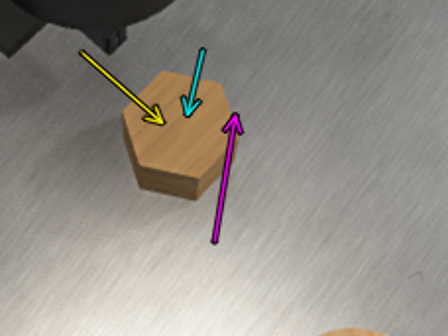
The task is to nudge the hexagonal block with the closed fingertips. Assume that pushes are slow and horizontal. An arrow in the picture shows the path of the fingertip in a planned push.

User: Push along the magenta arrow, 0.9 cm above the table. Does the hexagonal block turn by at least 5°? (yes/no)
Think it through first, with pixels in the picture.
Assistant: The push goes from (214, 241) to (235, 115).
In the picture, it goes mostly up.
The center of mass is at (179, 136). Projected to the push's height, it's at (179, 141).
The push's line passes right of the center of mass.
Pushing up, right of the center of mass, turns it counterclockwise.
Answer: yes
